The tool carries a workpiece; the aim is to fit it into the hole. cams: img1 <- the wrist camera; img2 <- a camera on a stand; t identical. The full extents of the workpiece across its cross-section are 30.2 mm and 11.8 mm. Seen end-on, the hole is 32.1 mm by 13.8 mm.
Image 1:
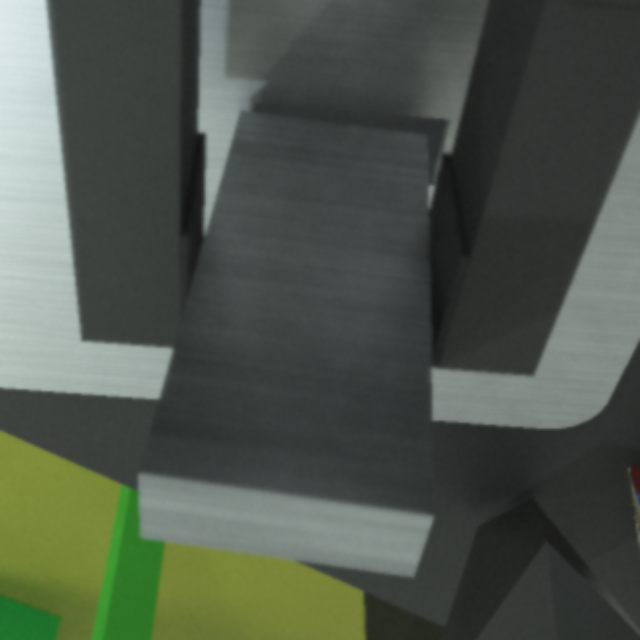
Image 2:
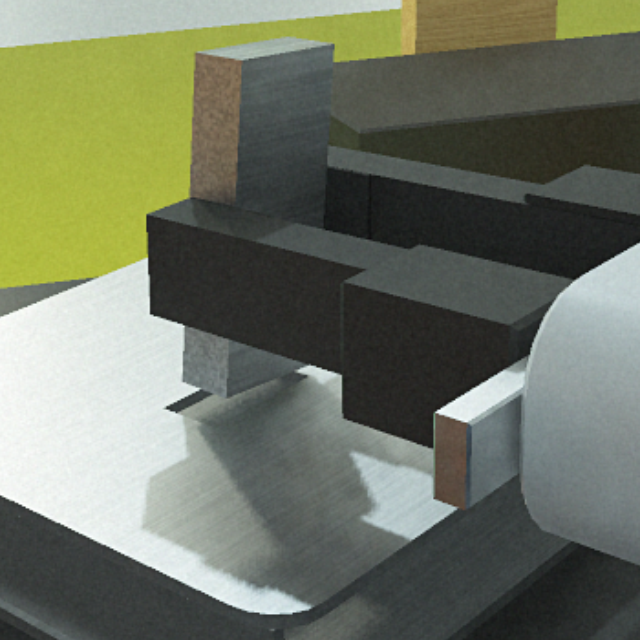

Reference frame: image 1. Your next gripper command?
Swing the workpiece's tail end 4° right, pivoting on its tip. Shift the workpiece 3.0 mm right and 1.3 mm away from the camera. Then push it straight in.
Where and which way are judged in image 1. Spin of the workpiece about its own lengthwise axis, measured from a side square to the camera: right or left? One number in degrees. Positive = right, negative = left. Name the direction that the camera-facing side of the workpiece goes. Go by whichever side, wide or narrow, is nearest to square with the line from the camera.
0
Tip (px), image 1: [329, 153]
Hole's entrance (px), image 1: [347, 145]
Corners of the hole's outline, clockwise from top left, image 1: [254, 102], [450, 119], [434, 186], [249, 170]
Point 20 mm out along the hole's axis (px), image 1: [350, 222]
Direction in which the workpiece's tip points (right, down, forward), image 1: [0.11, -0.64, 0.76]
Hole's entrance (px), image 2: [237, 391]
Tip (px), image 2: [249, 372]
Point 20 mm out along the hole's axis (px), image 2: [235, 304]
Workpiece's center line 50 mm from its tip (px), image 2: [261, 144]
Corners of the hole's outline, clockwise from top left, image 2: [163, 408], [258, 359], [309, 376], [214, 427]
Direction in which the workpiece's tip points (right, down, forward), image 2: [0.00, 0.97, 0.24]
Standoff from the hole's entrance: 3.7 mm
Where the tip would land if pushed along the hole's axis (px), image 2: [250, 388]
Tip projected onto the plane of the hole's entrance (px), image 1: [329, 140]
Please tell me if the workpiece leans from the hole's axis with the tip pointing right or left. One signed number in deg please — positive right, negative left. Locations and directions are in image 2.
-4
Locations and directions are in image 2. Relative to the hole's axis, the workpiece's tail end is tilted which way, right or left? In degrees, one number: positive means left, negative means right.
-4
